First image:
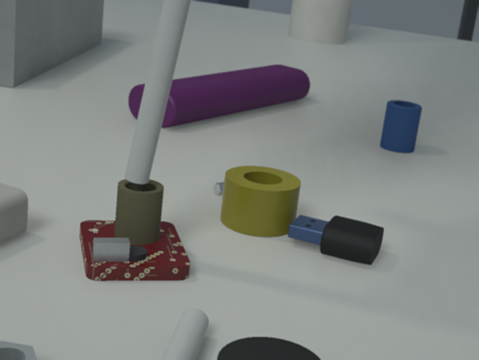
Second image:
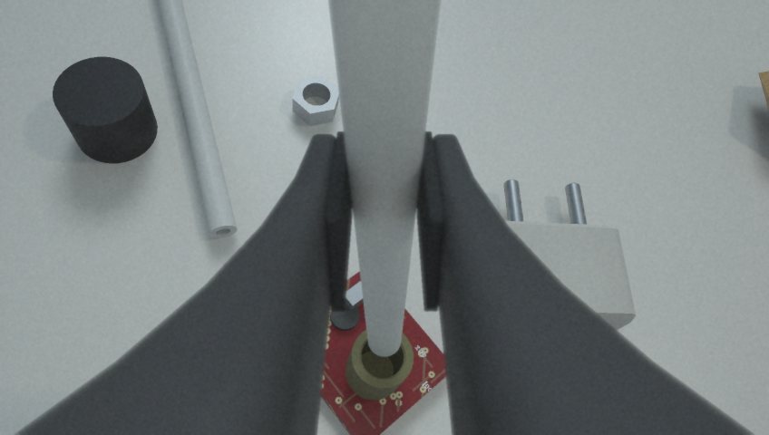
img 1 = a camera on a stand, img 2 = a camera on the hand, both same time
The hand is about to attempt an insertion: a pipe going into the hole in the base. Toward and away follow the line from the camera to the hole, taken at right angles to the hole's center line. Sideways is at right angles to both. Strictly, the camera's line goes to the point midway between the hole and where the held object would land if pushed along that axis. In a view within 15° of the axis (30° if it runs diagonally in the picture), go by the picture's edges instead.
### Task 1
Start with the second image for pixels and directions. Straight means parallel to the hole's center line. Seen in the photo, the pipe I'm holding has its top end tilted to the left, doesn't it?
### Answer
Yes
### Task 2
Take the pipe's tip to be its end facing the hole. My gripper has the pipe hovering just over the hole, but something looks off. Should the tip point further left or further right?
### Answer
Further left.
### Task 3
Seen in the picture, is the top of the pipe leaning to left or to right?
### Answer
left
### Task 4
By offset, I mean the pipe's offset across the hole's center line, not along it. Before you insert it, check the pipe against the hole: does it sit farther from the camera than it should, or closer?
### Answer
Farther
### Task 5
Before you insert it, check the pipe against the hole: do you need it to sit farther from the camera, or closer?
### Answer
Closer
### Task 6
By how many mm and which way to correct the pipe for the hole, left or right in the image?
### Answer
1 mm right
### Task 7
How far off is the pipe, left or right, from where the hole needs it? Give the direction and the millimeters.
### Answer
1 mm left
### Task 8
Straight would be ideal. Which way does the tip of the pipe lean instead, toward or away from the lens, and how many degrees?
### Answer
Away from the lens, 6°
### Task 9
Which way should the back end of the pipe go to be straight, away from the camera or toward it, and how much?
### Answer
Away from the camera, 6 degrees.
